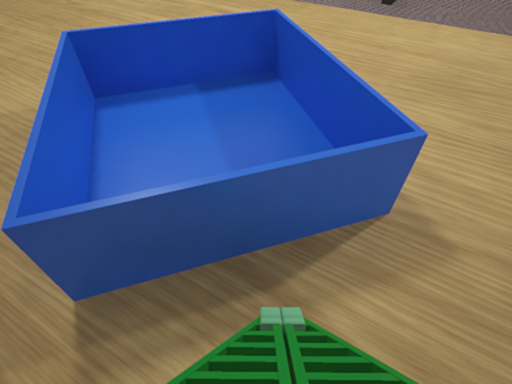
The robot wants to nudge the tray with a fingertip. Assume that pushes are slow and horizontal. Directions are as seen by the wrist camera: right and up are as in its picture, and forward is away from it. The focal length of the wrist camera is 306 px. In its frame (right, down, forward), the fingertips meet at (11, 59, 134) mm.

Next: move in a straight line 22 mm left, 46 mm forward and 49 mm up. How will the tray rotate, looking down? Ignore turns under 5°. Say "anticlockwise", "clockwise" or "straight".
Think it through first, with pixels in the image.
The push goes from (280, 327) to (236, 209).
In the image, it goes mostly up.
The center of mass is at (207, 123). Projected to the push's height, it's at (209, 135).
The push's line passes through the center of mass.
Pushing up, through the center of mass, slides it with almost no turn.
Answer: straight
